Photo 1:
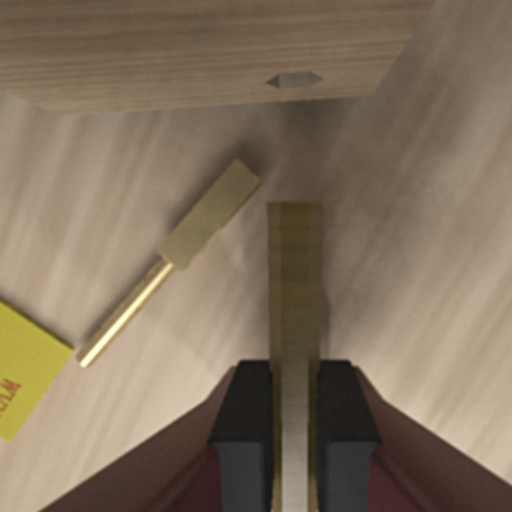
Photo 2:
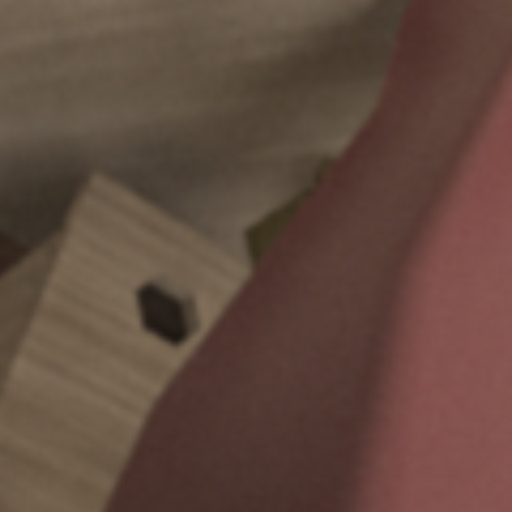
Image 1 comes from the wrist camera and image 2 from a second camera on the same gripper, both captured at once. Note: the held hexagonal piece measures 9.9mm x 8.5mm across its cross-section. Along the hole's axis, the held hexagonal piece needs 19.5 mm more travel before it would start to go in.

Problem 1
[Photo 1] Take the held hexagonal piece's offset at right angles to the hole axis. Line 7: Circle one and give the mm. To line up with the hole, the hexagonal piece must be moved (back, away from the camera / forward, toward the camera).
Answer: Back, away from the camera, 1.4 mm
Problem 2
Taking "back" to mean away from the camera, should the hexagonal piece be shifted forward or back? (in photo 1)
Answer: back
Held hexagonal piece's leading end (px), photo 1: [294, 201]
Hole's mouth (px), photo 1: [294, 80]
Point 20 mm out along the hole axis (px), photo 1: [301, 204]
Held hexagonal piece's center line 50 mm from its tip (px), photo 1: [294, 454]
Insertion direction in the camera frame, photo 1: [-0.06, -0.96, -0.27]
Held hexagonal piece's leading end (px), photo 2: [274, 253]
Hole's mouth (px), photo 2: [168, 310]
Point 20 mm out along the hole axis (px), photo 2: [271, 237]
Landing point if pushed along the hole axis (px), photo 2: [173, 323]
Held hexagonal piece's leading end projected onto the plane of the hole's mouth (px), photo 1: [287, 78]
